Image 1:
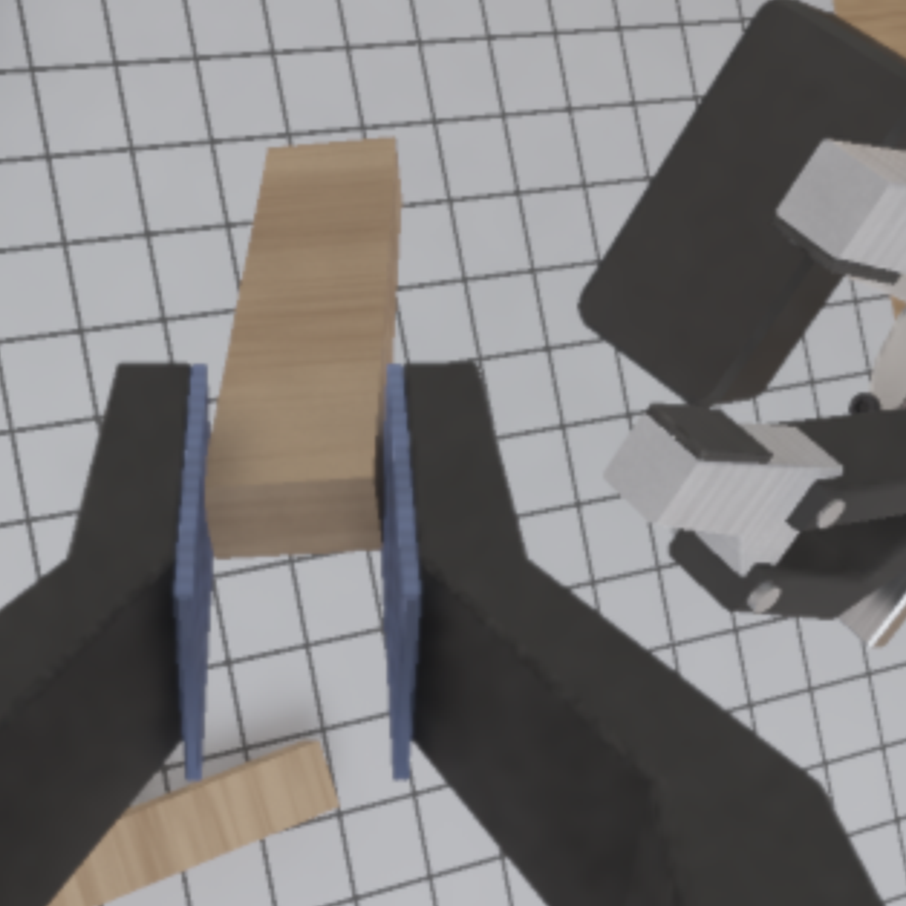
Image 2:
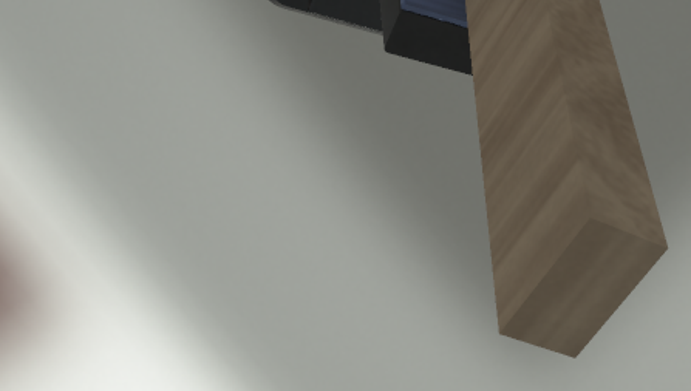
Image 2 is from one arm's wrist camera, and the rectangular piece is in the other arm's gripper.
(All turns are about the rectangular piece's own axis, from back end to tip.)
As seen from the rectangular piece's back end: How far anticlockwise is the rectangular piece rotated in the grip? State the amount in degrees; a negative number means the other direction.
8
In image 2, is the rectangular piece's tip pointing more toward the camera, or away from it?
Toward
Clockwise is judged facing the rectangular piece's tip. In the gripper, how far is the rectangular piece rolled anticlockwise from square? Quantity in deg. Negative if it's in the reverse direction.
-8
